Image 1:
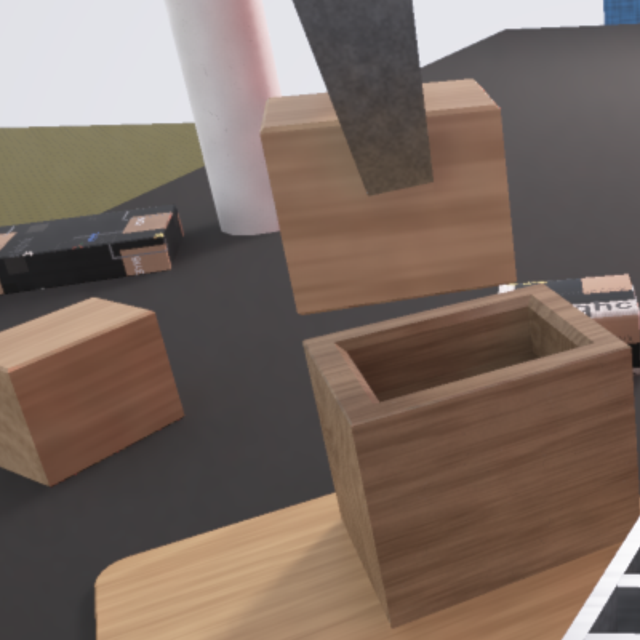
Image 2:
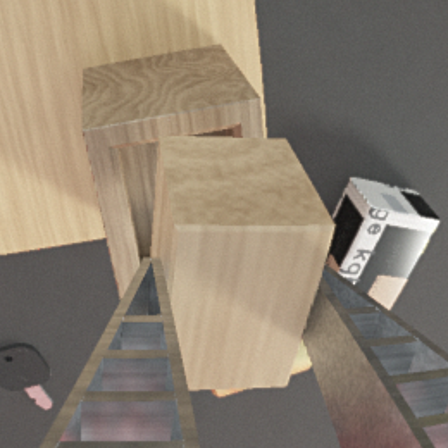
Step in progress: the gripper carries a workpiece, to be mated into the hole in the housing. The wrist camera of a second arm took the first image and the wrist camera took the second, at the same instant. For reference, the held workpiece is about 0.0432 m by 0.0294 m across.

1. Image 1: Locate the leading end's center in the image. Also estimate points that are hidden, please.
(404, 274)
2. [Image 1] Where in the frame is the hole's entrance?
(461, 342)
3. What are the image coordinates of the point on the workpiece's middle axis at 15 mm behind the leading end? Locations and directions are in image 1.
(394, 207)
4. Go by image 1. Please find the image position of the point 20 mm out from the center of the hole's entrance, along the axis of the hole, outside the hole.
(449, 257)
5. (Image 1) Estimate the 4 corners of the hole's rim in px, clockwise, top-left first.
(344, 343), (527, 298), (582, 342), (380, 397)
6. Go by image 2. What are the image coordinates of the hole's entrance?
(186, 213)
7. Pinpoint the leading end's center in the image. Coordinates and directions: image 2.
(213, 216)
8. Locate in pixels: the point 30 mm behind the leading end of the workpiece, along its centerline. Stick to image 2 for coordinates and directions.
(234, 297)
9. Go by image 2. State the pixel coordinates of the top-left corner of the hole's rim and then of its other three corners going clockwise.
(117, 152), (234, 131), (244, 265), (143, 284)
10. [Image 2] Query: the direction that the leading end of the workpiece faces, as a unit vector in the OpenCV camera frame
[0.04, -0.48, 0.88]
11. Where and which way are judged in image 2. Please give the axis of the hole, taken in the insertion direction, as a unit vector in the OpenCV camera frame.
[0.00, -0.47, 0.88]
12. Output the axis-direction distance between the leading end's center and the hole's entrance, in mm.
16.6 mm
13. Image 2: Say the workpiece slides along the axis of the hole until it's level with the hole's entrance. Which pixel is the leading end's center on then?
(201, 182)
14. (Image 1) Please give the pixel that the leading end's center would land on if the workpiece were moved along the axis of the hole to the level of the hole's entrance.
(415, 344)
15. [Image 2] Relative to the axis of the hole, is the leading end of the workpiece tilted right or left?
Right
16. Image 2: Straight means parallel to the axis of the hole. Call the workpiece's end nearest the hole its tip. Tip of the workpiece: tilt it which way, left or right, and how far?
2° to the left
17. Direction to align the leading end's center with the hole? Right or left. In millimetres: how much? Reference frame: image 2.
Left, 6.4 mm
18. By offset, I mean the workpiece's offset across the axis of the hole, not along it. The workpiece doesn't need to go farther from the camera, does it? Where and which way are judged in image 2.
Yes, it does.
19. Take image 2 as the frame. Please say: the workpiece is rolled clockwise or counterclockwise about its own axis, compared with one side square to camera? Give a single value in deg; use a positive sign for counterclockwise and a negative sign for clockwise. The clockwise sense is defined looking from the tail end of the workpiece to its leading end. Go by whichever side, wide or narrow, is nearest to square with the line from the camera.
-19
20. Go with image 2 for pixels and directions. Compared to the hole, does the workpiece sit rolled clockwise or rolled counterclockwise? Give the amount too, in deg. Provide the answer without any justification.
Clockwise, 12 deg
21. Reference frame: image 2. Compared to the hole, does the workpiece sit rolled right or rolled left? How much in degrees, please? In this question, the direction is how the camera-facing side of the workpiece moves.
Right, 12 deg
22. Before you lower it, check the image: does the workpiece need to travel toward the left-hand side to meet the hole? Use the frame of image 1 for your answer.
No
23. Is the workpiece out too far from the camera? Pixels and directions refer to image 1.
Yes
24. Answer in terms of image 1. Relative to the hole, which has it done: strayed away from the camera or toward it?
away
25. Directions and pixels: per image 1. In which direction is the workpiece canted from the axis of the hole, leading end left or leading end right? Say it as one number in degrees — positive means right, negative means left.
-1
